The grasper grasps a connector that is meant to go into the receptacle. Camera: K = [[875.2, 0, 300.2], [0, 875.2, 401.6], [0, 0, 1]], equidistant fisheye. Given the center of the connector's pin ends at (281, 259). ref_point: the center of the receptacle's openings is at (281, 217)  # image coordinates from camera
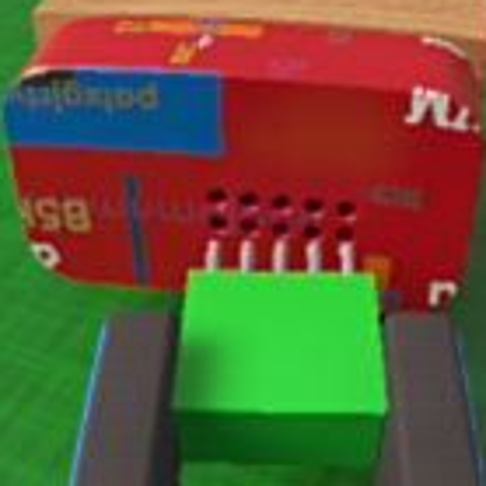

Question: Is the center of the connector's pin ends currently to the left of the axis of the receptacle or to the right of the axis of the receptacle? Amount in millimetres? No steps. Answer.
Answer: Right, 1.6 mm

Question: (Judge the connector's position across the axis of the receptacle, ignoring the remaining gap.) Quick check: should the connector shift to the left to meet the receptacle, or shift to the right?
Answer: It should shift to the left.

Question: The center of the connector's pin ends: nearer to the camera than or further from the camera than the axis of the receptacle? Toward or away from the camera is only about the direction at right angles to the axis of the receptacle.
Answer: Further

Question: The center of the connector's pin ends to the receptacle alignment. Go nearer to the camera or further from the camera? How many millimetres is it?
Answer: Nearer, 4.4 mm

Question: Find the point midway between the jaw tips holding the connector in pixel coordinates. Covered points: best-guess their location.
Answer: (279, 367)

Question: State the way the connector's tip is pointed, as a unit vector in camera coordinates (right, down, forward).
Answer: [0.00, -0.74, 0.67]

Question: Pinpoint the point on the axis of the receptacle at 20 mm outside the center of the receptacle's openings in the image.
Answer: (261, 300)

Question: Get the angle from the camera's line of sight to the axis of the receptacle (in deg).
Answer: 37°

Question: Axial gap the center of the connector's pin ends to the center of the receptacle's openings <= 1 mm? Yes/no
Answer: No

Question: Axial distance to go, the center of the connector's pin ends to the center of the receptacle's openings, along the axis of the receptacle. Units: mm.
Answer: 4.9 mm

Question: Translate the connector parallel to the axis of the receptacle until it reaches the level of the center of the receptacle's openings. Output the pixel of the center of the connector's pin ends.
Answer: (286, 240)

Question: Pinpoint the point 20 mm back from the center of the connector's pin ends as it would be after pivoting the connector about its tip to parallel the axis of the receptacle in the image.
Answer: (261, 348)

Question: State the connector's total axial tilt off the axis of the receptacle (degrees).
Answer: 8°
